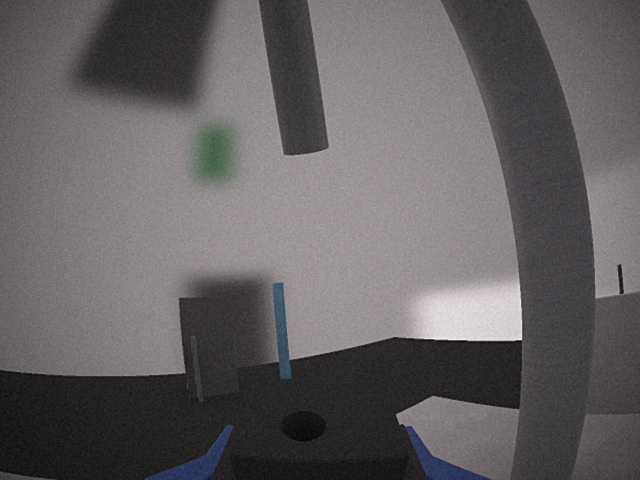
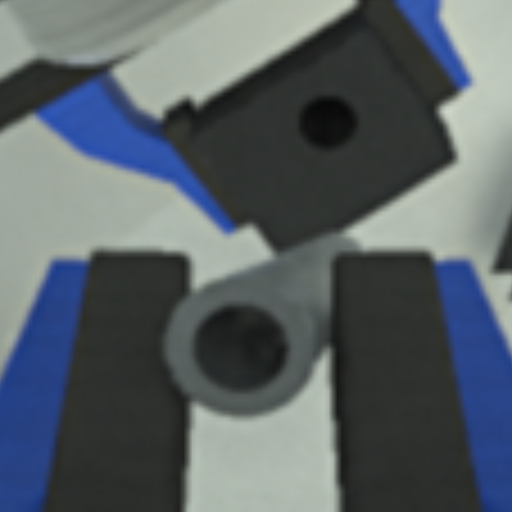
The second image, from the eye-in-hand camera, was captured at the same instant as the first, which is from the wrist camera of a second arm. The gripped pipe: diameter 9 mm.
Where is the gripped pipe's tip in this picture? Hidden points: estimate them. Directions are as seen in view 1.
(306, 150)
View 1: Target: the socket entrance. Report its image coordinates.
(303, 425)
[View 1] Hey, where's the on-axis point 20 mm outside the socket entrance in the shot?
(301, 360)
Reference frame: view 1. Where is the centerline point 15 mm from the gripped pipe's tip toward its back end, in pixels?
(294, 74)
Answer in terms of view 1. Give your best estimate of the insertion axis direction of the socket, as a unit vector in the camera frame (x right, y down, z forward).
[0.00, 0.99, 0.16]
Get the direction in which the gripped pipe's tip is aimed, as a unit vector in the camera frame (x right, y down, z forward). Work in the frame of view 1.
[0.14, 0.88, 0.45]
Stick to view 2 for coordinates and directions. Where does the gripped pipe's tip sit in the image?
(336, 263)
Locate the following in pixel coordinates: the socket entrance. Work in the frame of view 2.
(327, 122)
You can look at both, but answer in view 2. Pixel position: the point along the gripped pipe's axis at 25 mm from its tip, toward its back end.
(326, 272)
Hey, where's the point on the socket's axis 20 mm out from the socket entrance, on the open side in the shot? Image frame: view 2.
(327, 153)
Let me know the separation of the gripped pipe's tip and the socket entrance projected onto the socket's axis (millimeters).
62.9 mm
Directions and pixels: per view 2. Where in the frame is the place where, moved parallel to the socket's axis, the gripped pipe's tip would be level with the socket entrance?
(334, 142)
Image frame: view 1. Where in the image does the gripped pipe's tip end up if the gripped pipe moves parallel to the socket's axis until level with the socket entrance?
(308, 414)
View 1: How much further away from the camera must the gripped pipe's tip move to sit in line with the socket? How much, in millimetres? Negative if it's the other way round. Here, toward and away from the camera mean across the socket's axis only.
-4.0
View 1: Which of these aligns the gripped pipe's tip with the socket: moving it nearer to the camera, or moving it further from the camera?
nearer
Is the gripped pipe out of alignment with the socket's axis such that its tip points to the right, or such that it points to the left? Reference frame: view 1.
right
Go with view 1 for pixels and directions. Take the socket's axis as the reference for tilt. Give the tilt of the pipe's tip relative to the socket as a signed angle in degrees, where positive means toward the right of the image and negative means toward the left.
+9°
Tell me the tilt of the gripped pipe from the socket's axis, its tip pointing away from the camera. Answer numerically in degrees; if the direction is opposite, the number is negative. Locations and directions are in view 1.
+17
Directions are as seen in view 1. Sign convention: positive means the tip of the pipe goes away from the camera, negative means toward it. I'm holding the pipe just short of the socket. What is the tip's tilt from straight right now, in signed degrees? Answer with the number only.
17
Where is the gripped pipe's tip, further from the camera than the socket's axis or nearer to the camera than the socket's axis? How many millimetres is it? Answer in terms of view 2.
further, 4.0 mm
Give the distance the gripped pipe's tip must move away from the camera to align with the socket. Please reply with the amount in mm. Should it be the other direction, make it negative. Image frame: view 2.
-4.0
